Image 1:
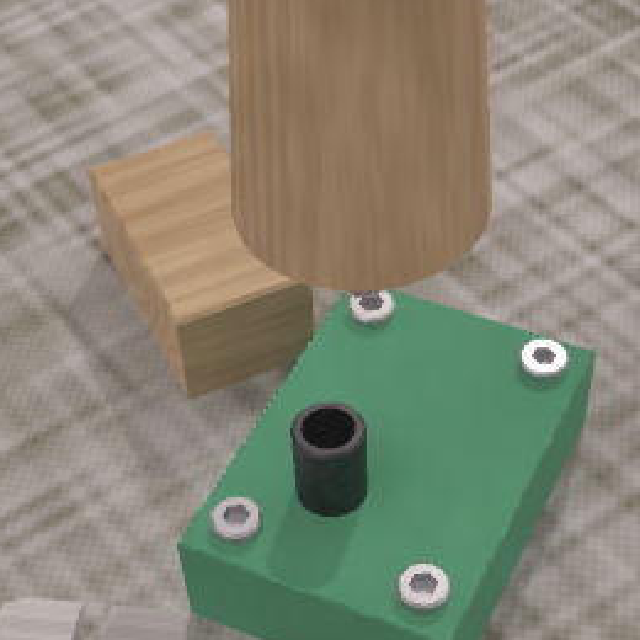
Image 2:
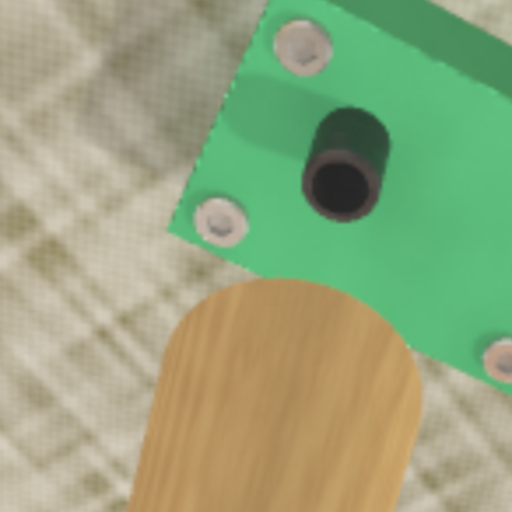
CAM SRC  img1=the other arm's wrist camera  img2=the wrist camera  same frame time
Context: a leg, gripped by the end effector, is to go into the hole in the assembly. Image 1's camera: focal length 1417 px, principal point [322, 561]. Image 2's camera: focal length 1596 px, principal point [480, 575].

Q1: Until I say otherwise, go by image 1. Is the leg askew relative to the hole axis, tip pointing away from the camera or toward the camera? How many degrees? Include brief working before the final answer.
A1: Tip at [363, 279]
30 mm back along its center line: [356, 22]
If it were straight, that would be at [356, 22]
The difference has a component of 0.0 px toward the camera
At about 6.93 px/mm, that's 0.0 / 6.93 = 0.0 mm
Its tail end leans asin(0.0 / 30) = 0° that way
Answer: 0°

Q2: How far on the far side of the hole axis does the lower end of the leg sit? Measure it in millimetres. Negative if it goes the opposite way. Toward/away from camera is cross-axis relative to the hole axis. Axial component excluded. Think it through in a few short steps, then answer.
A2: Image 1: tip at [363, 279], hole at [328, 428]
Image 2: tip at [307, 335], hole at [340, 188]
Let g be the gap along the axis, d the offset away from image 1's camera, and s the offset to the right in image 1
s ≈ 4.6 mm
In image 1 it looks 15.0 mm out along the axis: 0.65 g + 0.76 d - 0.02 s = 15.0
In image 2 it looks 0.8 mm across the axis (right is positive): 0.96 d + 0.28 s = 0.8
Solving: g = 23.8 mm, d = -0.5 mm
Answer: -0.5

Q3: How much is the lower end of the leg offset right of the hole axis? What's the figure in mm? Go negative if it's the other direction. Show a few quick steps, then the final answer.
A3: Tip at [363, 279], hole at [328, 428]
Gap along the axis ≈ 23.7 mm
Pushed straight in, it lands at [367, 429]
Its miss has a component of 39.1 px right
Scale that way ≈ 8.53 px/mm
Offset = 39.1 / 8.53 = 4.6 mm
Answer: 4.6

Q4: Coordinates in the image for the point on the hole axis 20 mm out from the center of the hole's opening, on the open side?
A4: [320, 304]

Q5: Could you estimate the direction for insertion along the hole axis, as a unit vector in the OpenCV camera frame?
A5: [0.04, 0.58, 0.82]

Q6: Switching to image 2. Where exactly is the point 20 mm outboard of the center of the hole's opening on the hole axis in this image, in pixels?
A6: [315, 278]

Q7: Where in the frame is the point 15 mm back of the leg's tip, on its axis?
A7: [285, 419]

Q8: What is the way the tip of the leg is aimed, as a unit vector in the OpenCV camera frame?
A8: [0.06, -0.65, 0.76]

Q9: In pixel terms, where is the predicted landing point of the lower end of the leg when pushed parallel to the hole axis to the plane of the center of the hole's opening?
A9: [337, 225]
